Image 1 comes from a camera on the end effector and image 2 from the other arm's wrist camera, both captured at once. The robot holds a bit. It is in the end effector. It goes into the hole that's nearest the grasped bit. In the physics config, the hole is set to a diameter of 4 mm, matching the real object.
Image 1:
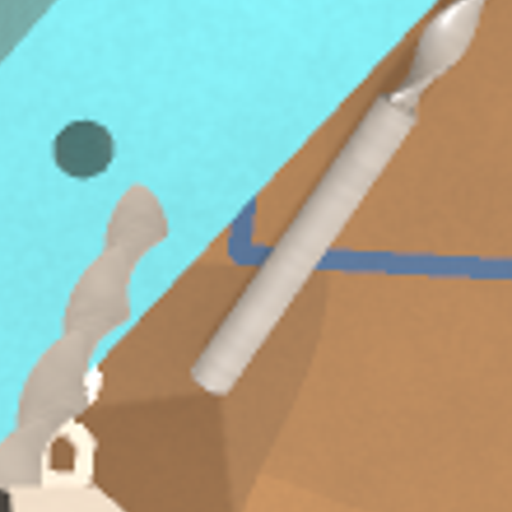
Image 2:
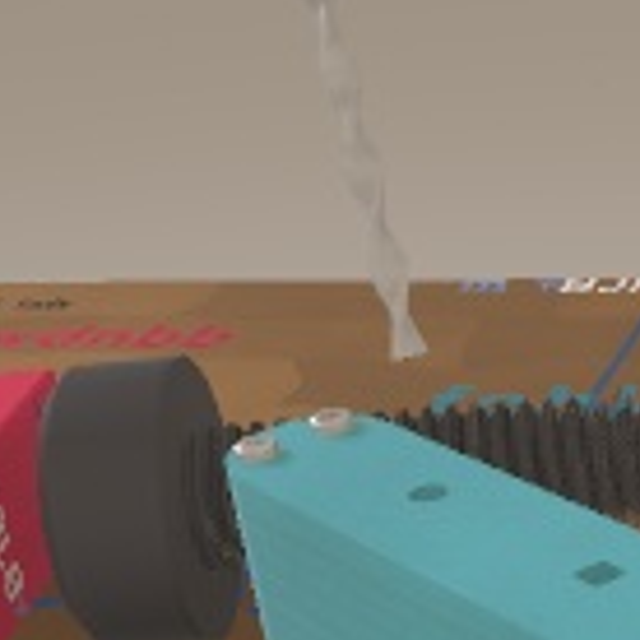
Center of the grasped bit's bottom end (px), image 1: (148,207)
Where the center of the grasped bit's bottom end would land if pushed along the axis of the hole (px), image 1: (125,127)
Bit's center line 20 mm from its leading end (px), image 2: (356,140)

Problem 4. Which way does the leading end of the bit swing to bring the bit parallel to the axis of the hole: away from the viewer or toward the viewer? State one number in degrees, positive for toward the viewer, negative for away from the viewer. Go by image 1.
-6.4

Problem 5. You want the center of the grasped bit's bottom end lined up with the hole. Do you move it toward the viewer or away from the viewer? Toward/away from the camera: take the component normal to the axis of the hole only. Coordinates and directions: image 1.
Away
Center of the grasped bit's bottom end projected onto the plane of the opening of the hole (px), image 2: (436,504)

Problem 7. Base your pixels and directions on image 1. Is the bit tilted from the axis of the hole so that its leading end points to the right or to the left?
Right

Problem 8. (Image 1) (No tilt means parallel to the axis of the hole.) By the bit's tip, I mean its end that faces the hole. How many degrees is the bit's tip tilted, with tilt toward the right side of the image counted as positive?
22.0°
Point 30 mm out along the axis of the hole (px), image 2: (377,191)
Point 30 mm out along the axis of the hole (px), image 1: (126,325)
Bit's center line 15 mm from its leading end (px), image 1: (80,344)
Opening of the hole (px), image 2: (428,493)
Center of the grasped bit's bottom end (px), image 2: (411,356)
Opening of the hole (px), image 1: (83,149)
